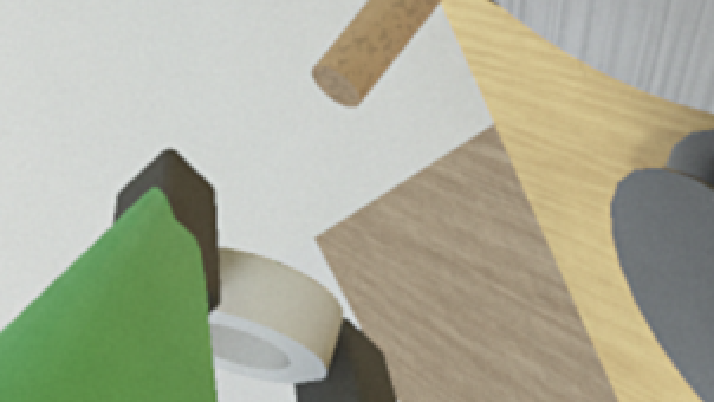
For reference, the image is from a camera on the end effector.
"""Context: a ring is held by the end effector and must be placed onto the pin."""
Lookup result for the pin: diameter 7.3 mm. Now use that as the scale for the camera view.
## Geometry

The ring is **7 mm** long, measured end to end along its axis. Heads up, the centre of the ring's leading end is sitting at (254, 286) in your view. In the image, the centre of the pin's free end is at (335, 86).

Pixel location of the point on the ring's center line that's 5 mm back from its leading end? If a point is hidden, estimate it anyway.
(240, 328)
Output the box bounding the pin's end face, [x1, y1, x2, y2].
[311, 65, 360, 107]
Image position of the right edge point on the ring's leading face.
(339, 319)
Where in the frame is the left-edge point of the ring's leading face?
(167, 253)
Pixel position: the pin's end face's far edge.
(328, 97)
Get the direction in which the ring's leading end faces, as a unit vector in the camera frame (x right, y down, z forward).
[0.29, -0.89, 0.35]
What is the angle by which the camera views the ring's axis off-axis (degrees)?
71
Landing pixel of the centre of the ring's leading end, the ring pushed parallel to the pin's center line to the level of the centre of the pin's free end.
(406, 91)
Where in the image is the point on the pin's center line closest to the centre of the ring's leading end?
(188, 269)
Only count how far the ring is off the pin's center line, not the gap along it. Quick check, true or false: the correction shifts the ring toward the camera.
False
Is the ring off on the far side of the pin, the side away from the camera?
No
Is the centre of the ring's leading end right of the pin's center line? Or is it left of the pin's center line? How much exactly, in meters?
0.007 m right
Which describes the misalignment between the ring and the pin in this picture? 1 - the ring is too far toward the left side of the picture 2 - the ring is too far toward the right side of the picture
2
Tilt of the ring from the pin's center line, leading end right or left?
Left
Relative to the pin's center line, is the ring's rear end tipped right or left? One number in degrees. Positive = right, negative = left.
19
